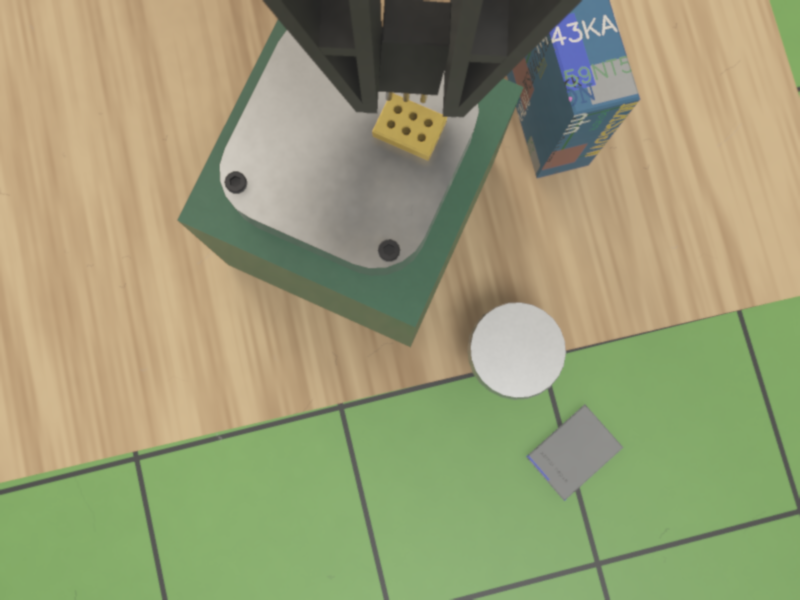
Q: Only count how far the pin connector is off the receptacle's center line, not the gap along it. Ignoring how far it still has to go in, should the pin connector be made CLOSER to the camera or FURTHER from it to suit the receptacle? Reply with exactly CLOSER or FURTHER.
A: CLOSER

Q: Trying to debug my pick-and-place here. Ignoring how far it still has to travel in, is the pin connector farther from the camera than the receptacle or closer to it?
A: Farther

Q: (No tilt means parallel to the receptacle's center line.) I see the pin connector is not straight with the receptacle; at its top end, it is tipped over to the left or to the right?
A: It is tipped to the right.

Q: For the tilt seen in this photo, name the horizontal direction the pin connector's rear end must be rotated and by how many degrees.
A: Left, 3°

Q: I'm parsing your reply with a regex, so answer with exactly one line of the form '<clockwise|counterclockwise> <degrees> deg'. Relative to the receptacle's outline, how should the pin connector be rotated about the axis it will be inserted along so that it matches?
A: clockwise 22 deg

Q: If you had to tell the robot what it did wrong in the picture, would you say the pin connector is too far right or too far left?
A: I'd say it's too far left.
